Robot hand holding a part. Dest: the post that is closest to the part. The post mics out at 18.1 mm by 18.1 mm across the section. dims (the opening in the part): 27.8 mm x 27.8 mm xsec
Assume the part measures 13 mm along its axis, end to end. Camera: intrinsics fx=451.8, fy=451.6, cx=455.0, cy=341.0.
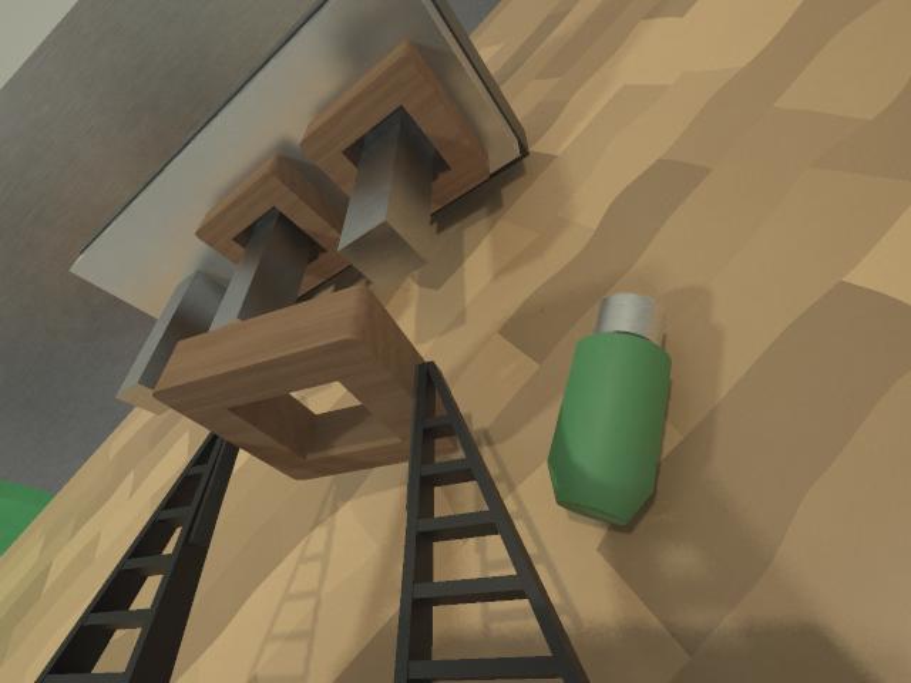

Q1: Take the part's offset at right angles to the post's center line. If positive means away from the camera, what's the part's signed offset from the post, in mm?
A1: +10 mm
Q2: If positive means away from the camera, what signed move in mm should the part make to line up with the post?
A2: -10 mm
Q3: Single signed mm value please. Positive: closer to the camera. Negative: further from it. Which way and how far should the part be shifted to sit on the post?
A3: 10
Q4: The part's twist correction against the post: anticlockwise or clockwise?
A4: The twist correction is anticlockwise.
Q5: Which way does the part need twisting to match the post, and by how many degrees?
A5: Counterclockwise, 14°
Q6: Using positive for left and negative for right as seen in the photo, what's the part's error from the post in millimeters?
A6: +8 mm
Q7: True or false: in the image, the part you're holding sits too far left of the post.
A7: True
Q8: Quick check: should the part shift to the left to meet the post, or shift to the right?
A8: It should shift to the right.
